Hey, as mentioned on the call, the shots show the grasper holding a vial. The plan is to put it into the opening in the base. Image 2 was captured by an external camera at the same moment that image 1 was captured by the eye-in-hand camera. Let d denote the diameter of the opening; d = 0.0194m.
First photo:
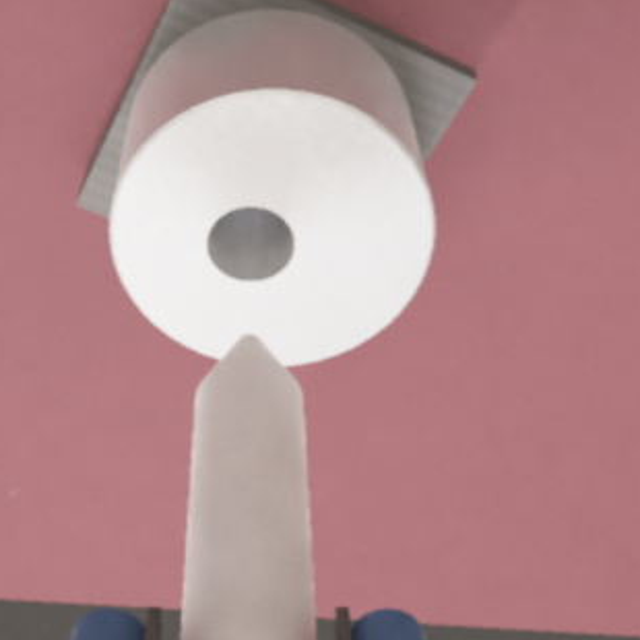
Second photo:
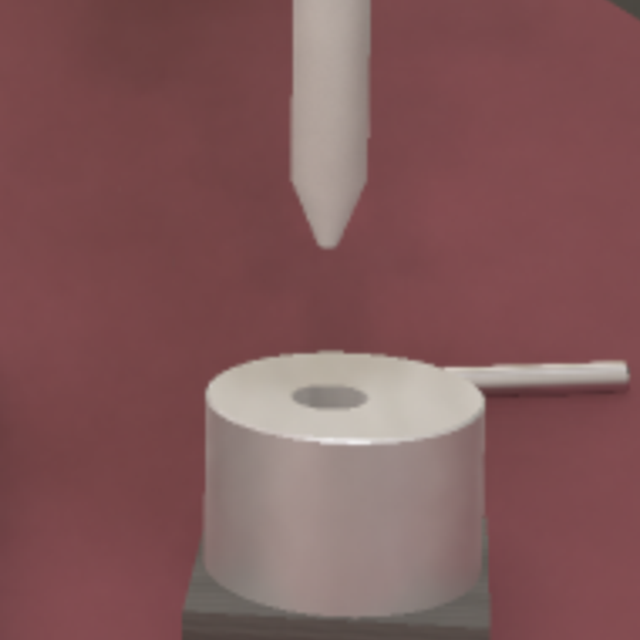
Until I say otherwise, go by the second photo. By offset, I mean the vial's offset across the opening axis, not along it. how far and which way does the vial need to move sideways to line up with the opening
1.2 mm right
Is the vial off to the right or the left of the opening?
It's off to the left.
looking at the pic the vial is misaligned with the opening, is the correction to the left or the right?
to the right
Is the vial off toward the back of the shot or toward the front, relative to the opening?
Toward the back
